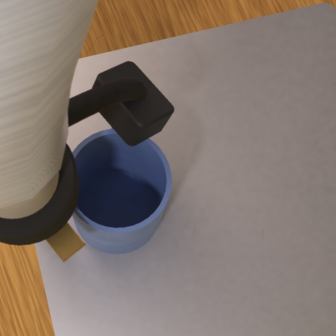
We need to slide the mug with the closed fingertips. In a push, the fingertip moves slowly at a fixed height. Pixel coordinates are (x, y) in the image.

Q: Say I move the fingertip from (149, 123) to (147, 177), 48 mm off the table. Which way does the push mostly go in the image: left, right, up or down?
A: down

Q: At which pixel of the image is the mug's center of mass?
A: (117, 190)

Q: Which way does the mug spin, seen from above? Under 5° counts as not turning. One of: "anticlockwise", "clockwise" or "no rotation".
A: clockwise
